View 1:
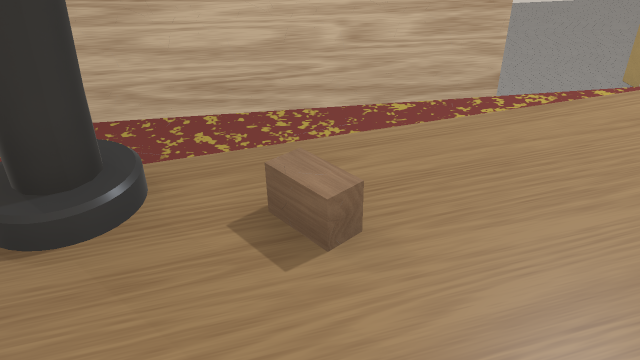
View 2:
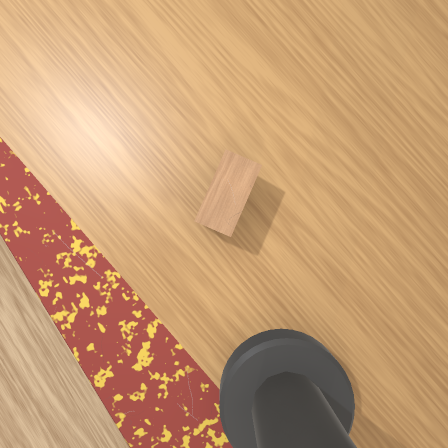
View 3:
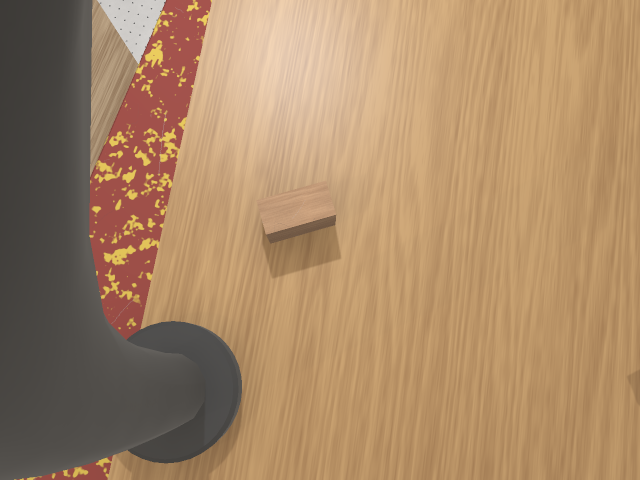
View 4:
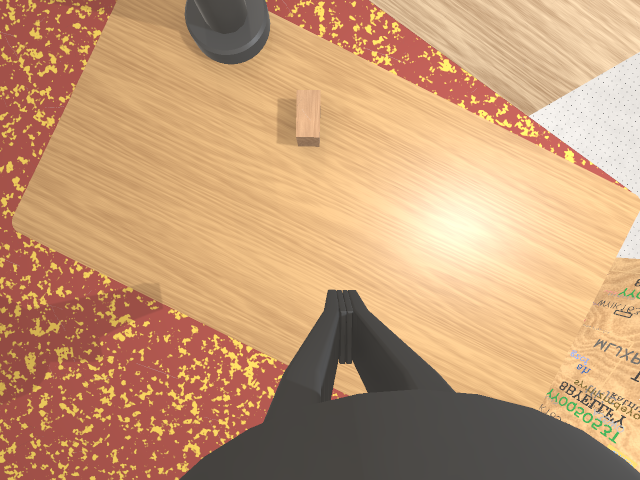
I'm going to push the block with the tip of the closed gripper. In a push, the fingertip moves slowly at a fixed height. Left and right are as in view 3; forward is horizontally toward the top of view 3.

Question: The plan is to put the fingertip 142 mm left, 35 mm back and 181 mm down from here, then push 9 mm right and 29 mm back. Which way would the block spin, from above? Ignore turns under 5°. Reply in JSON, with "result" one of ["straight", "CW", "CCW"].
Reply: {"result": "CW"}

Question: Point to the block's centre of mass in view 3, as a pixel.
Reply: (297, 213)
